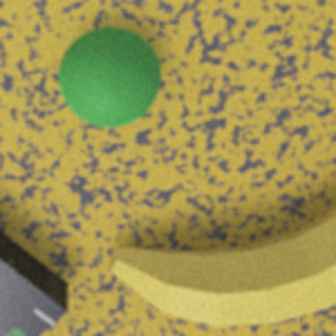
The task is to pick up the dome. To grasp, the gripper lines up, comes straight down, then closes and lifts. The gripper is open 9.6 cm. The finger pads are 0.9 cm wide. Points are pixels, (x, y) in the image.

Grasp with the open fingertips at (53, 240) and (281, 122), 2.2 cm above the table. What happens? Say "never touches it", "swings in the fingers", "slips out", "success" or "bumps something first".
never touches it
